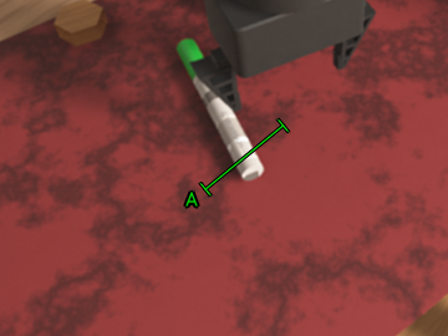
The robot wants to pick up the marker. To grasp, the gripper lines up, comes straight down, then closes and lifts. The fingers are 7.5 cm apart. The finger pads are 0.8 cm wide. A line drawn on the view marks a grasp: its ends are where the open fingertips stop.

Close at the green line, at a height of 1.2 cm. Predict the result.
It slips out of the fingers as they lift.
